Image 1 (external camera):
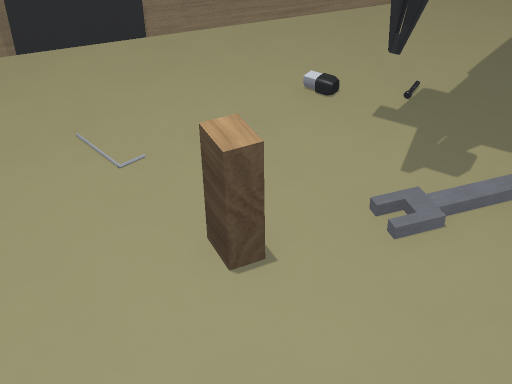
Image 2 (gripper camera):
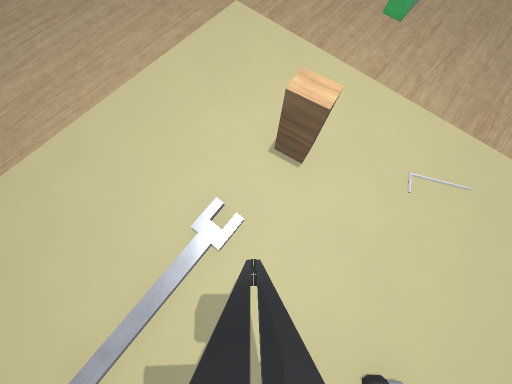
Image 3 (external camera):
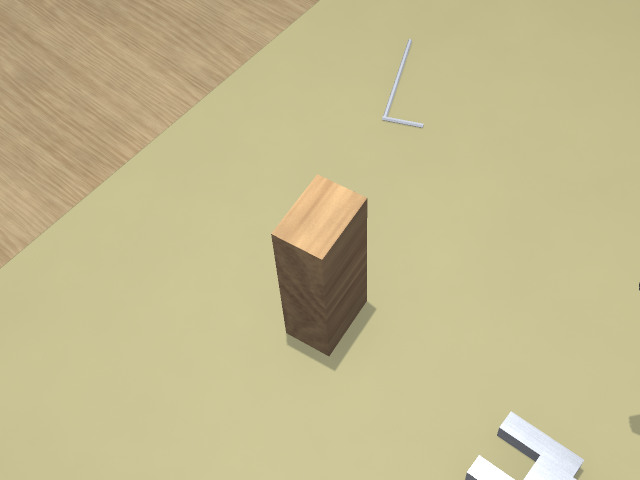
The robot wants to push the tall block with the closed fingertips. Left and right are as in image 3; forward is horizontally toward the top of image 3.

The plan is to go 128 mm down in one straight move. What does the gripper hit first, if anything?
The table
